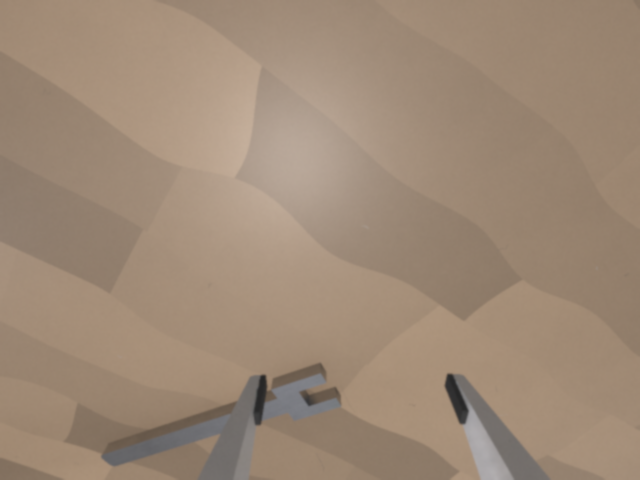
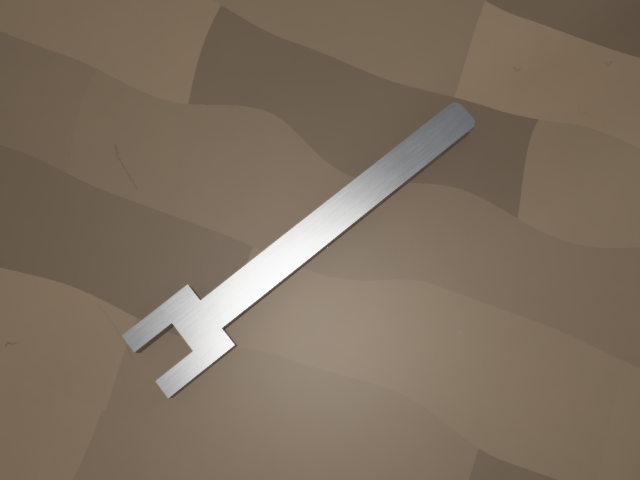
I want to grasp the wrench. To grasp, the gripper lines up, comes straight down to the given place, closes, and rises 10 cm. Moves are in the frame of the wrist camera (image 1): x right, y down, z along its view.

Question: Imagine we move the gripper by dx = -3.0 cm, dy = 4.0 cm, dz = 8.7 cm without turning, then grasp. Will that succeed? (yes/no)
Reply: yes

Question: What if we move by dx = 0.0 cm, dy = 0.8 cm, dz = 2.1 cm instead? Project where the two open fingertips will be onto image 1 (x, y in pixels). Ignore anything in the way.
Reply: (274, 378) and (428, 377)

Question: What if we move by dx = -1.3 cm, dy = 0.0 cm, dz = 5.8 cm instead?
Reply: (260, 337) and (384, 337)

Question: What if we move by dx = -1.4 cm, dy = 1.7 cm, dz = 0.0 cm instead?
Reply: (231, 422) and (409, 421)

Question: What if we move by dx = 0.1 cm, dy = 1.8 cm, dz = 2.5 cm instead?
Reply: (277, 395) and (427, 395)

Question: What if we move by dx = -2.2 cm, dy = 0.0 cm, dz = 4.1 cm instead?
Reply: (237, 347) and (373, 346)
